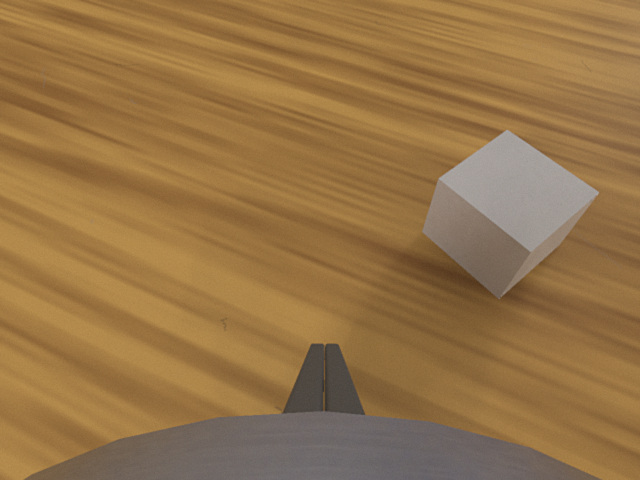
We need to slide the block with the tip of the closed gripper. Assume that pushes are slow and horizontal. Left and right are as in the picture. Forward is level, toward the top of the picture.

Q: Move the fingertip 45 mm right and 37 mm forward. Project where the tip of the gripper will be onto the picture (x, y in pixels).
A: [475, 239]

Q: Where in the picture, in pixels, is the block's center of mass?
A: [503, 213]

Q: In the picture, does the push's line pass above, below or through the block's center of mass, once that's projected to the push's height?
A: Through it

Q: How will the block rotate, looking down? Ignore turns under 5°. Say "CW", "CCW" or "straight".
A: straight
